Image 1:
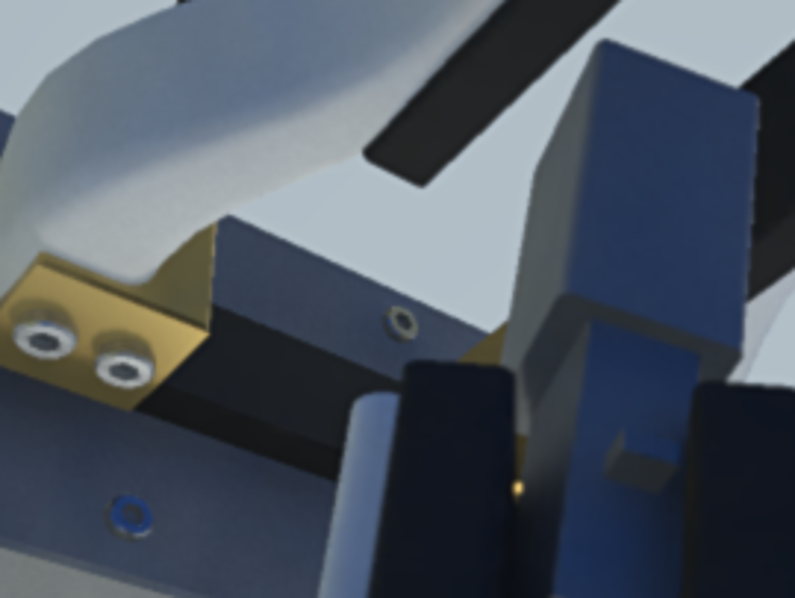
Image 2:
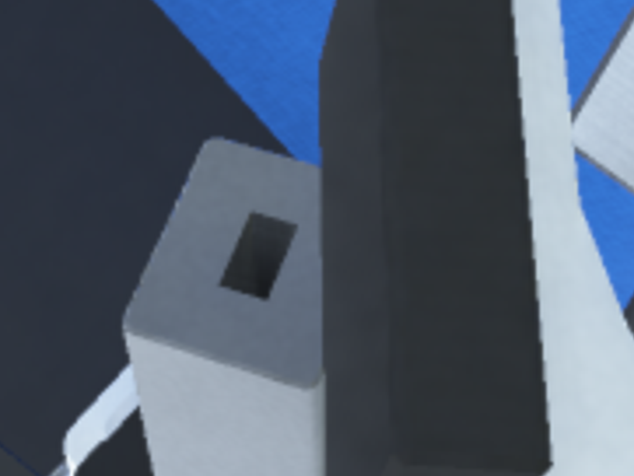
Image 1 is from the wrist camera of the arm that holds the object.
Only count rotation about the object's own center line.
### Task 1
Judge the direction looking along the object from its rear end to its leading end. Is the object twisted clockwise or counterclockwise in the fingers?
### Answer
clockwise

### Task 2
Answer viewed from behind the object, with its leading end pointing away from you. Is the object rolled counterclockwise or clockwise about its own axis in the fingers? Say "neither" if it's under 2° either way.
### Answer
clockwise

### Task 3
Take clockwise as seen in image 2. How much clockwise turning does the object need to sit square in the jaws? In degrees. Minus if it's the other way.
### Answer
18

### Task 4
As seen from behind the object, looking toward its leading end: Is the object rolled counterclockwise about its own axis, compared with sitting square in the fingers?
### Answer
no

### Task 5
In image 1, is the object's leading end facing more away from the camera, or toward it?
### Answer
away
